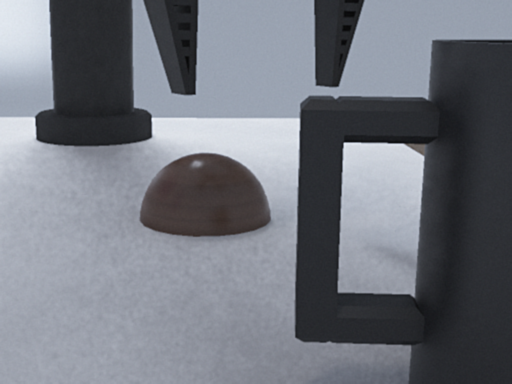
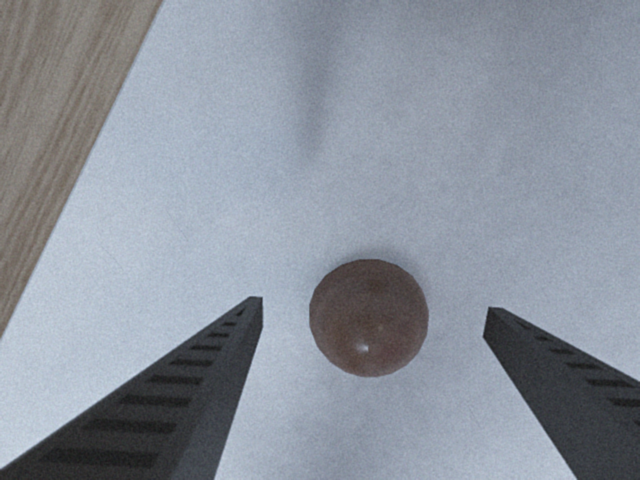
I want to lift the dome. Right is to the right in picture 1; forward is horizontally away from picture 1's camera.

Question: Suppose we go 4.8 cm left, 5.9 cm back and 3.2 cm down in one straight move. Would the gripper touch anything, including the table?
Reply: No.
